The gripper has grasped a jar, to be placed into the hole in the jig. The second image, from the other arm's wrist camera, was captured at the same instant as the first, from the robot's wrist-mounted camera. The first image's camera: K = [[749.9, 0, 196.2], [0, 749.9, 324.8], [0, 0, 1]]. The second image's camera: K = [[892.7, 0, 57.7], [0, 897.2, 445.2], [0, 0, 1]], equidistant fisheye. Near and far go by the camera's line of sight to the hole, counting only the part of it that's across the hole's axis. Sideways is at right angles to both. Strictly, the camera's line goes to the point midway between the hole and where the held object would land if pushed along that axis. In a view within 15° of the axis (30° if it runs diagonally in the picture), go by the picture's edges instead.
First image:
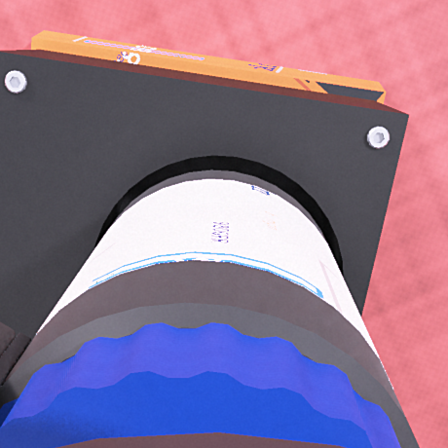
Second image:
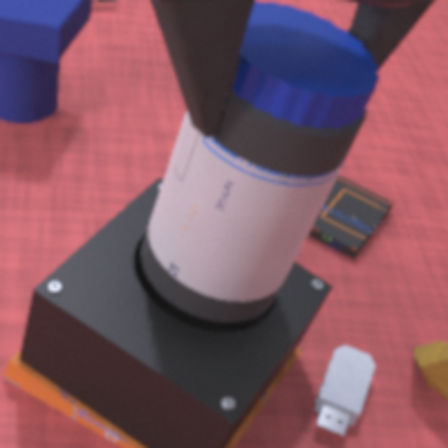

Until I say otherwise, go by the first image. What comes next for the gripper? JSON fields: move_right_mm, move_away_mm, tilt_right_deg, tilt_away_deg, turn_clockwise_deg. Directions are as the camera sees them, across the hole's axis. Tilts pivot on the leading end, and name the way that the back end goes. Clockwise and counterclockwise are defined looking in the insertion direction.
{"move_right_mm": 0.3, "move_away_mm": -0.5, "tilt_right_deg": 0, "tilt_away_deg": 0, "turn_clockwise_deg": 0}
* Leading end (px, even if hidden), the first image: (214, 288)
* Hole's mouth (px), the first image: (216, 283)
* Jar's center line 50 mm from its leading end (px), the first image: (206, 381)
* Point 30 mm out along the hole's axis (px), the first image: (212, 330)
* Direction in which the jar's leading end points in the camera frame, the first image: [0.05, -0.35, 0.94]
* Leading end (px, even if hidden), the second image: (209, 270)
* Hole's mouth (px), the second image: (206, 273)
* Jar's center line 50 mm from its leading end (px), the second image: (250, 172)
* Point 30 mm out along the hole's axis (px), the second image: (229, 217)
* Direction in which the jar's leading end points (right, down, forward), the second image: [-0.16, 0.52, 0.84]
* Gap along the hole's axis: 2 mm
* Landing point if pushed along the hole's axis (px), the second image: (207, 274)
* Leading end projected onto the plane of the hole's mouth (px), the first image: (214, 285)
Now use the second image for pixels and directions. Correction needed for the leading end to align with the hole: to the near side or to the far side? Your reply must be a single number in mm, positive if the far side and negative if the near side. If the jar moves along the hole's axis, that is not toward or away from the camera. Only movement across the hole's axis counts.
0
